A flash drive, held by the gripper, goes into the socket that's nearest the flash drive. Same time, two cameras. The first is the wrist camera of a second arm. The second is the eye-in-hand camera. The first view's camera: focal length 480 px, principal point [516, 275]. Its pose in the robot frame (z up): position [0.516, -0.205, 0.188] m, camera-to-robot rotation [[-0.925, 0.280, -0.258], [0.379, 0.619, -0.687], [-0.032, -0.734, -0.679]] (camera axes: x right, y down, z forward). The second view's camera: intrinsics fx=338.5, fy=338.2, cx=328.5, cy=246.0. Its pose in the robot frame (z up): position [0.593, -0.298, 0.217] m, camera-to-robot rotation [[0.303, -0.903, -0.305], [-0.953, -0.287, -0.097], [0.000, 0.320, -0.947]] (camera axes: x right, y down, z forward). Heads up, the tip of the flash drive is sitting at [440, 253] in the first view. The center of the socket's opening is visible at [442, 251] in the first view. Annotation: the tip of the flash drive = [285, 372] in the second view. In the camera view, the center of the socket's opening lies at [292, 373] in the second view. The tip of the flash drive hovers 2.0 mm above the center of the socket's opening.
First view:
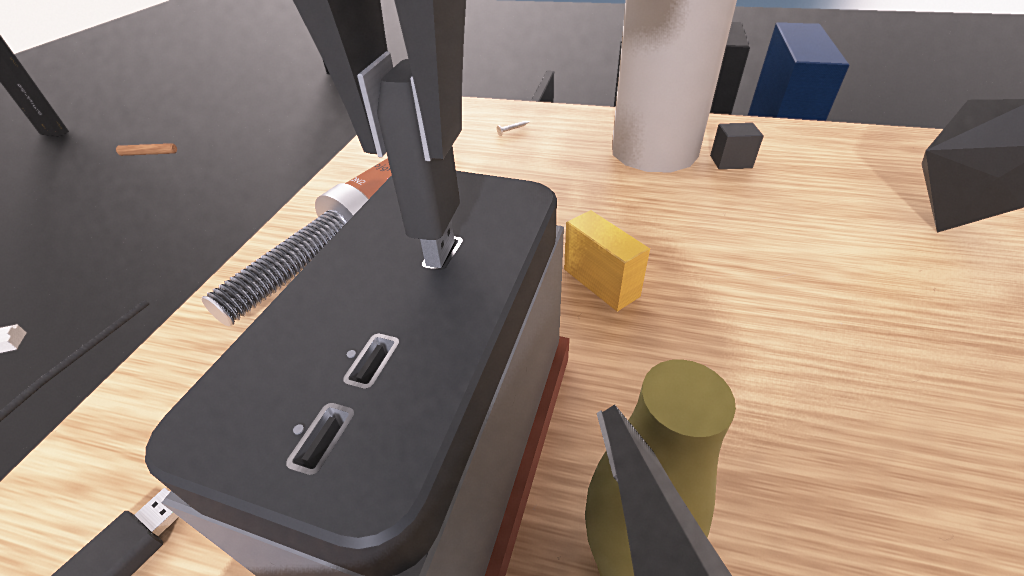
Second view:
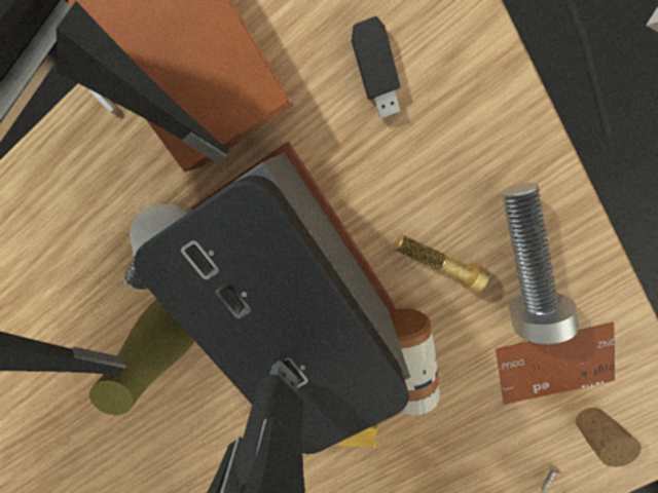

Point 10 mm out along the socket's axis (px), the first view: [437, 223]
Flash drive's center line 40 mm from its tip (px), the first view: [415, 115]
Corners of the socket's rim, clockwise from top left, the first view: [443, 237], [459, 240], [441, 267], [424, 264]
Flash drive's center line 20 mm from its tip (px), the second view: [278, 410]
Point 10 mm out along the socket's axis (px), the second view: [289, 390]
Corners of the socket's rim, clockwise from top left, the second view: [278, 365], [288, 359], [305, 380], [295, 386]
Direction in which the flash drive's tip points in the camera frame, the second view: [0.00, -0.32, 0.95]
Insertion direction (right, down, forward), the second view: [0.00, -0.32, 0.95]
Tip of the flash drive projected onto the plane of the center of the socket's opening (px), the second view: [286, 369]
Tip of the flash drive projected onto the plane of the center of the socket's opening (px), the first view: [441, 259]

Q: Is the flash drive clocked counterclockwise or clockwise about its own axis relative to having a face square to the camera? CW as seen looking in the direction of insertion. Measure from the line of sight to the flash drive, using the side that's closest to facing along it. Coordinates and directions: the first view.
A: Clockwise

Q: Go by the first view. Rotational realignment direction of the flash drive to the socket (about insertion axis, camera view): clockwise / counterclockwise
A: clockwise

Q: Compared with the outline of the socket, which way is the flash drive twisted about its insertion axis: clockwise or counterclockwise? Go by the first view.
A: It's twisted counterclockwise.

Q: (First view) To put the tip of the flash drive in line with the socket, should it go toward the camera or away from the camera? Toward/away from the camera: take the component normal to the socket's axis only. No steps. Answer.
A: Away
